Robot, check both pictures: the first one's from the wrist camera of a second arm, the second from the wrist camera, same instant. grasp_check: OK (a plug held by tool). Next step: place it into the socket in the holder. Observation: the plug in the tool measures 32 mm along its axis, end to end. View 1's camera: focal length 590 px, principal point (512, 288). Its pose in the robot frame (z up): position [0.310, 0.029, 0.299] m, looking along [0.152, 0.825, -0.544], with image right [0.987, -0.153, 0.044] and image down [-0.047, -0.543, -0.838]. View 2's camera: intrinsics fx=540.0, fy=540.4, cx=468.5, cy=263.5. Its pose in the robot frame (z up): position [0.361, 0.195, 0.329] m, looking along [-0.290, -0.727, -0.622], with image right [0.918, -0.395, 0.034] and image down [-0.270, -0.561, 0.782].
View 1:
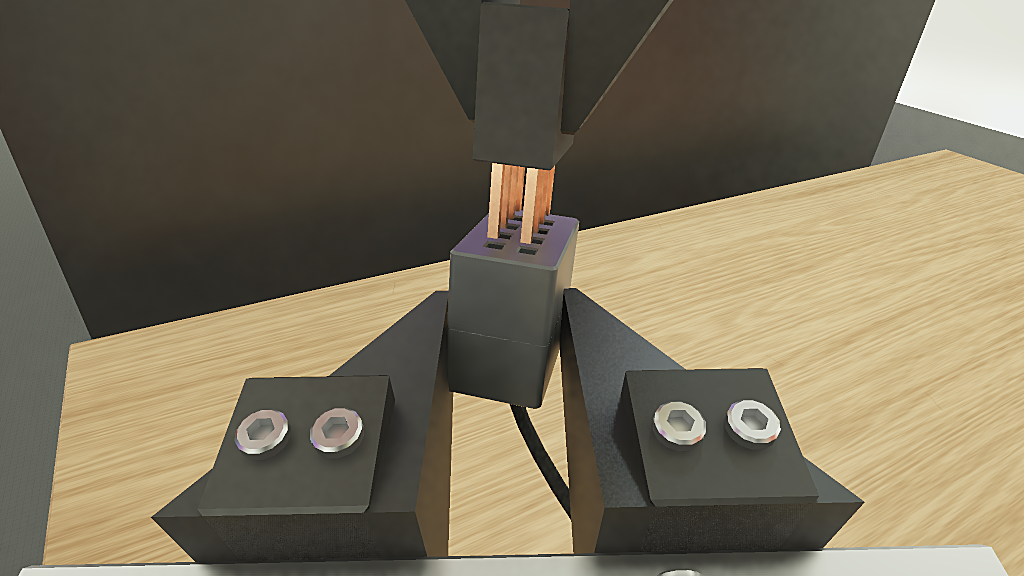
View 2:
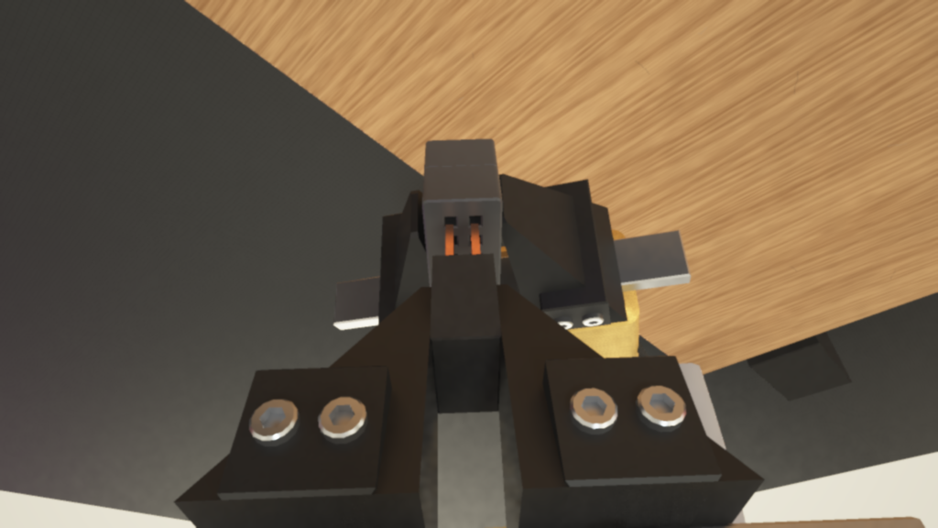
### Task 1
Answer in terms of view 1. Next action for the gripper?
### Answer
It's lined up and straight, so guide it straight in.

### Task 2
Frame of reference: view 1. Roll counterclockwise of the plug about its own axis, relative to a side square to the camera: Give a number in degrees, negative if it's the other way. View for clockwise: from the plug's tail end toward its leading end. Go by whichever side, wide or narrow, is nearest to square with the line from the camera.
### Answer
-11
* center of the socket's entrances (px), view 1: (521, 232)
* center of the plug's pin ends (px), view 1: (520, 224)
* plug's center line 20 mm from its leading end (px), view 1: (532, 95)
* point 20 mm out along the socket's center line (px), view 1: (533, 105)
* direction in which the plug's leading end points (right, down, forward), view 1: [-0.08, 0.91, 0.41]
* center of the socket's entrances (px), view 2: (463, 250)
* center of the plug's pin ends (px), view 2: (463, 255)
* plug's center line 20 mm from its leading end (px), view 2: (465, 326)
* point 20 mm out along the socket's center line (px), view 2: (466, 320)
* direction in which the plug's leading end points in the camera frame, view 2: [-0.03, -0.67, 0.74]
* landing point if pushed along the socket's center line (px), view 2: (462, 250)
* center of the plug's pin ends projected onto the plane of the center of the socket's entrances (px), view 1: (520, 232)
